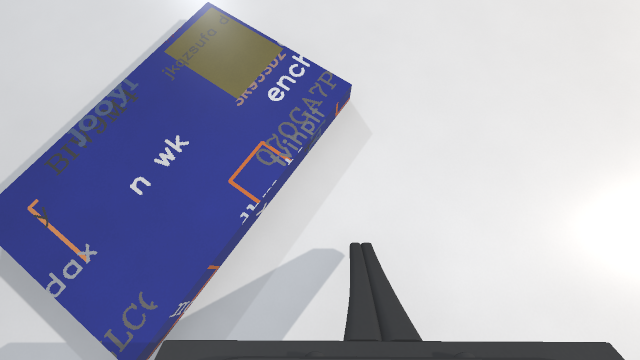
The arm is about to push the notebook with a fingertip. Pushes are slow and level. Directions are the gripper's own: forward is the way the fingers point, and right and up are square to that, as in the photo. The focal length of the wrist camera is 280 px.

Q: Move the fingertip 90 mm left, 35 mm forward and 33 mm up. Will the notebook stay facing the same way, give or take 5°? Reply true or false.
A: true
